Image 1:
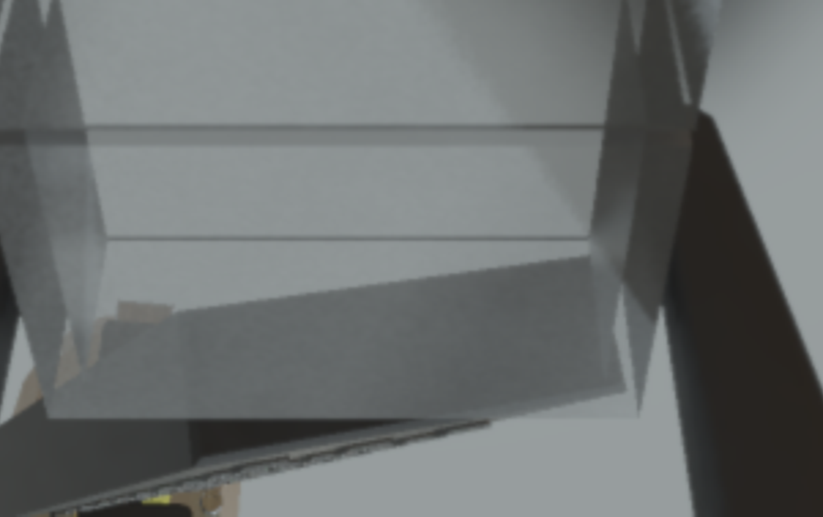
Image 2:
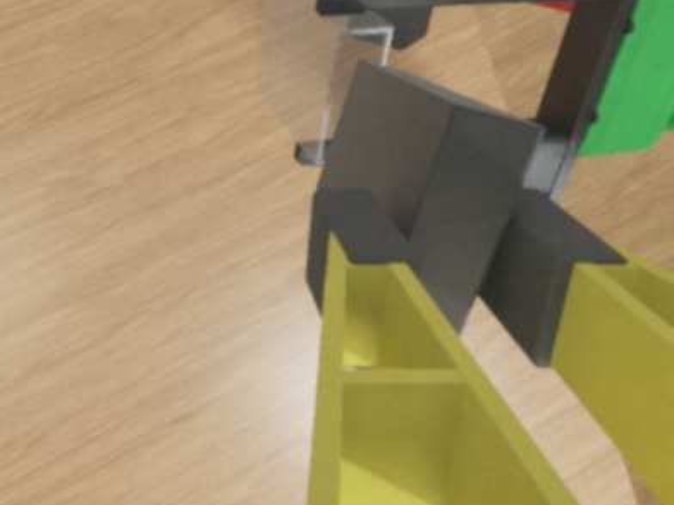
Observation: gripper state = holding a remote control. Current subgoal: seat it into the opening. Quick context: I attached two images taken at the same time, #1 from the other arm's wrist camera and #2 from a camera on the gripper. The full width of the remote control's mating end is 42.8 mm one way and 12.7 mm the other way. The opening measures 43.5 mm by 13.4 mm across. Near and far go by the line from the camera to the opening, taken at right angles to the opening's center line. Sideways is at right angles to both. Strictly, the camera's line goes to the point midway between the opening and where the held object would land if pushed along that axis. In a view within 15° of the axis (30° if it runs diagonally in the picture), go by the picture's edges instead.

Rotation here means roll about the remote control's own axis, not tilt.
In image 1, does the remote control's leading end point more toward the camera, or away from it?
toward
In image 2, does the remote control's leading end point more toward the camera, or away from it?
away
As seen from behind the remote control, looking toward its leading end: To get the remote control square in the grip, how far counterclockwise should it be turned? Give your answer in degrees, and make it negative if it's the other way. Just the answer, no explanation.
15
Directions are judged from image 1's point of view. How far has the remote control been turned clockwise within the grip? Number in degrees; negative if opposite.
-15
